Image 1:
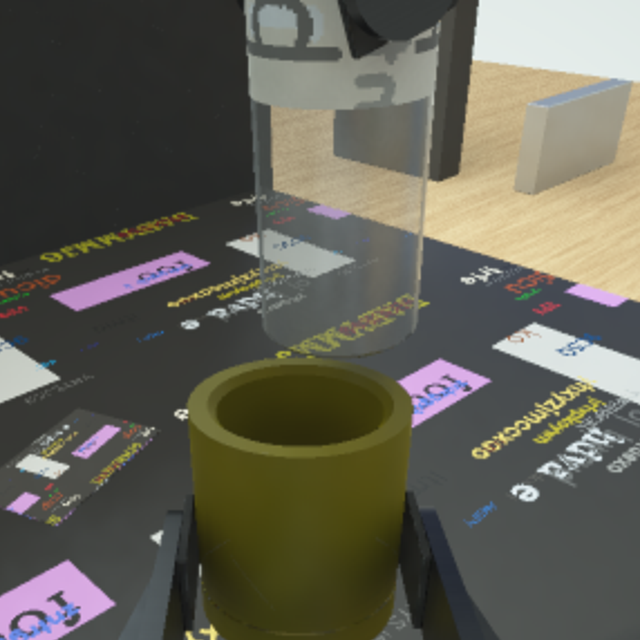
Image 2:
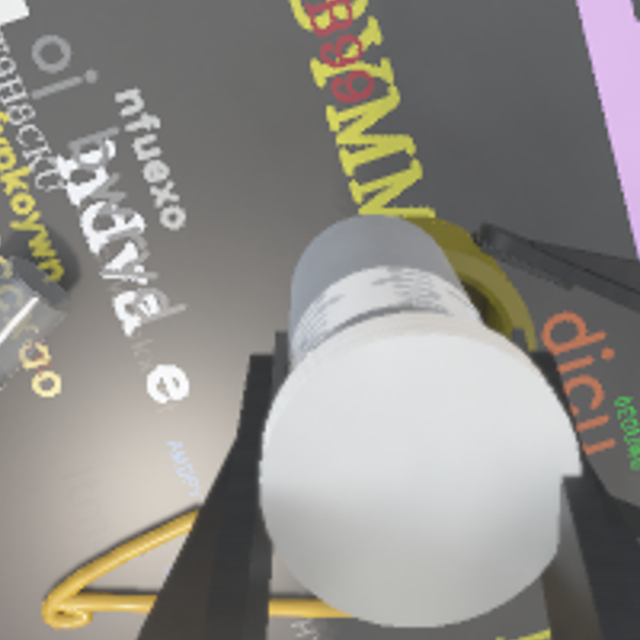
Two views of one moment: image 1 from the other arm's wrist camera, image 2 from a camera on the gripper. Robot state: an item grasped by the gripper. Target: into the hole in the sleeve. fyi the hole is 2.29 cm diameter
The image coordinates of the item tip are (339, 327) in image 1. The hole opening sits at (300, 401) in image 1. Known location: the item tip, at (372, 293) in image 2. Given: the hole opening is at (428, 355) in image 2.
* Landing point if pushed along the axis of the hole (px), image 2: (371, 284)
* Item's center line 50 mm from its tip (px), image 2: (408, 435)
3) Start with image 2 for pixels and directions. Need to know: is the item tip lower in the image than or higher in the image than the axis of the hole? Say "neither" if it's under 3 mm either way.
Higher
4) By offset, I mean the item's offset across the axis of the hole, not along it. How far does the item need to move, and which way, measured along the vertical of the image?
10 mm toward the bottom
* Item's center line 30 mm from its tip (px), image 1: (341, 90)
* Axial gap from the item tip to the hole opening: 6 mm
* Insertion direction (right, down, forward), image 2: [0.01, -0.26, 0.97]
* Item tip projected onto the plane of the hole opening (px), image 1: (337, 367)
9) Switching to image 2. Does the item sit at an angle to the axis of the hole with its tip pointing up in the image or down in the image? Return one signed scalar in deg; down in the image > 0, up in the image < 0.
-3
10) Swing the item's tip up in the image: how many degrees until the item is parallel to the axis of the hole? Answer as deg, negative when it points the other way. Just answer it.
-3
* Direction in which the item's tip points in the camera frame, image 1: [0.04, 0.79, 0.62]
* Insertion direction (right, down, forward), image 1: [0.01, 0.83, 0.56]
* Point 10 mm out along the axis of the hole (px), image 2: (433, 374)
